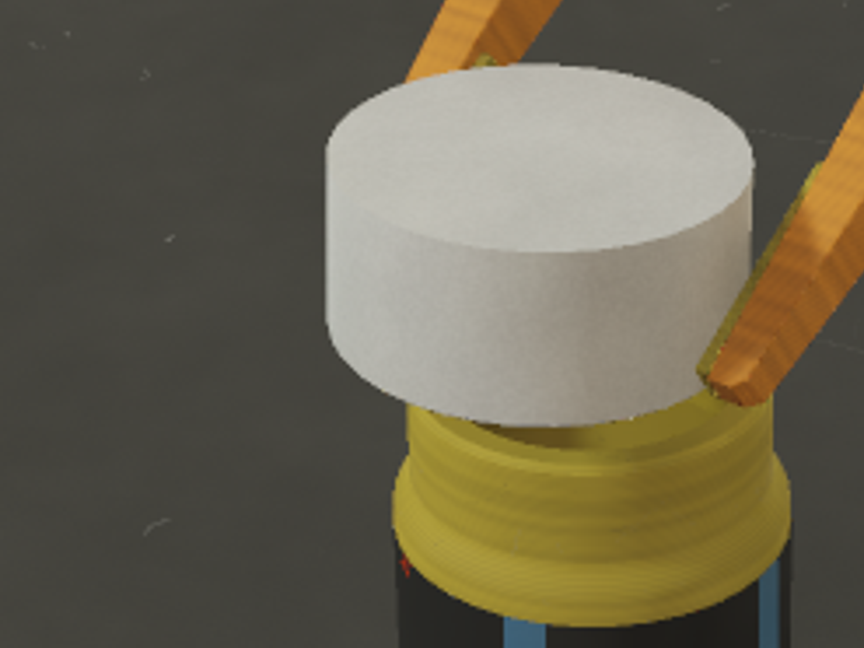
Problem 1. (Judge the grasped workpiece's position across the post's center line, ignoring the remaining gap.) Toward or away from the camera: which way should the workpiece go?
Away from the camera

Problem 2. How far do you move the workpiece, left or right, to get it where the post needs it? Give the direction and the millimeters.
7 mm right

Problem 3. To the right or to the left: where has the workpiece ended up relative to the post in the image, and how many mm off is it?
To the left, 7 mm

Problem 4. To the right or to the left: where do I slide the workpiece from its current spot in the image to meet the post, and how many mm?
To the right, 7 mm

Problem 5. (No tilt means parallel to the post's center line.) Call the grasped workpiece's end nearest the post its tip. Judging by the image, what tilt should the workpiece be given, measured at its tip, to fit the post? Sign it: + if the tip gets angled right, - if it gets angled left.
2°
